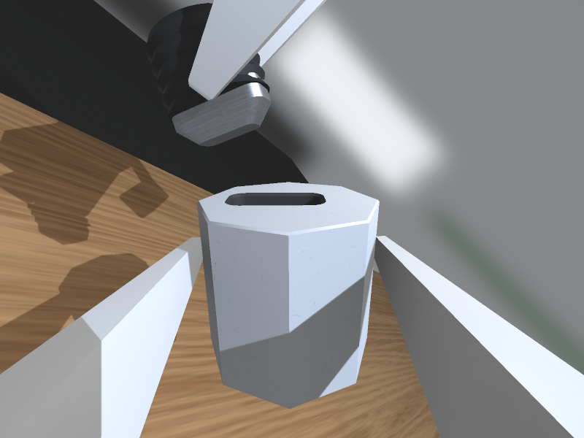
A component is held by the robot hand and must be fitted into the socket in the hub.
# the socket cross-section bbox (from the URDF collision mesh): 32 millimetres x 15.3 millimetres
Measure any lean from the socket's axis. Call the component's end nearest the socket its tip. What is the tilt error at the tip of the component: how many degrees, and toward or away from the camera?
16° toward the camera

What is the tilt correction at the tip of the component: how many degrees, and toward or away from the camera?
16° away from the camera

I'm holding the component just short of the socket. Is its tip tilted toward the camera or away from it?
Toward the camera.

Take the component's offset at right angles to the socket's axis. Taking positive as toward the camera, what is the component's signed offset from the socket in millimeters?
-3 mm

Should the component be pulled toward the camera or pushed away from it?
pulled

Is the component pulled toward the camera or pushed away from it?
pushed

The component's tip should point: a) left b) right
a

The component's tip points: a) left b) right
b

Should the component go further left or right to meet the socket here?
right

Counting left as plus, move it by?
-14 mm
